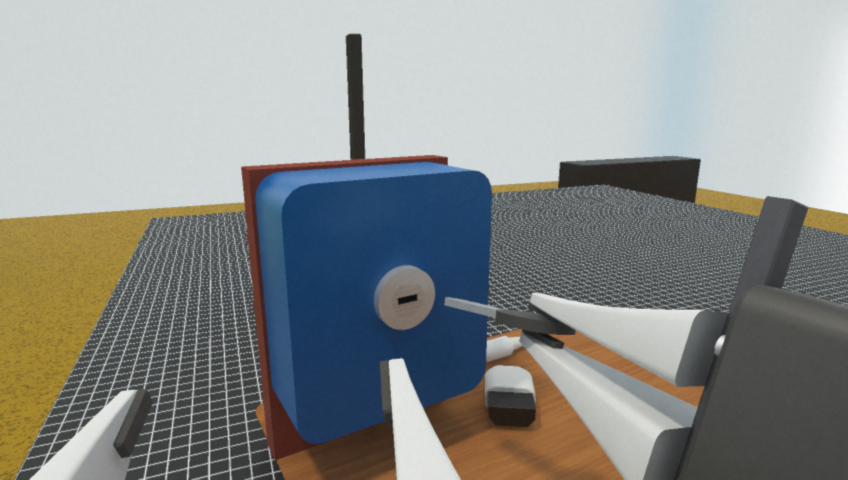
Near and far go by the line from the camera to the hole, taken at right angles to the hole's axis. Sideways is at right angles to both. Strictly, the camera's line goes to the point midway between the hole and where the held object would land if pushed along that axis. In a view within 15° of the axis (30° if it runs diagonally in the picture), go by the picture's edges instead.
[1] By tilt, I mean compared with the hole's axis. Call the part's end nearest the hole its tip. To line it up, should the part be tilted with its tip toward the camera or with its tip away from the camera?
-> Tilt it 2.5° with its tip away from the camera.
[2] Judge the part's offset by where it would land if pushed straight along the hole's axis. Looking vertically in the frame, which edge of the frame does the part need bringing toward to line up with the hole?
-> The bottom edge
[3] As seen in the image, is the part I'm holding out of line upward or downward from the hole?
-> upward
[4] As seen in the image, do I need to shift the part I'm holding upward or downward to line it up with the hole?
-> downward
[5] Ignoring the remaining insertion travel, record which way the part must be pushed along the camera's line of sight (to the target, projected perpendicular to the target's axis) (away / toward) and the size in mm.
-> Toward, 10 mm
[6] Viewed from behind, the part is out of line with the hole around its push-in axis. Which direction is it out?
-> Clockwise
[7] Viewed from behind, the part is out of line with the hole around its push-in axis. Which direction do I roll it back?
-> Counterclockwise
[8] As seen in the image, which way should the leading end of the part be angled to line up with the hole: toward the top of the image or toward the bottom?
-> top
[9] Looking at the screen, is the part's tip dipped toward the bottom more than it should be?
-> Yes
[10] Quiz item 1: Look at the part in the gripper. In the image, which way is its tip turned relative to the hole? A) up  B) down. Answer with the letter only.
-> B
